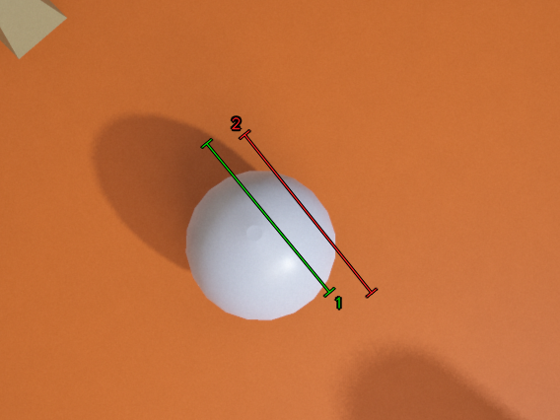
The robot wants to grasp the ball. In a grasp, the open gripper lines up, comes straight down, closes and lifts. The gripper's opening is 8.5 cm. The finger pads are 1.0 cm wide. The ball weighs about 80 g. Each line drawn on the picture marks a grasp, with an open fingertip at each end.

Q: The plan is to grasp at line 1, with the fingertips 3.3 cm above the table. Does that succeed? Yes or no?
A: Yes
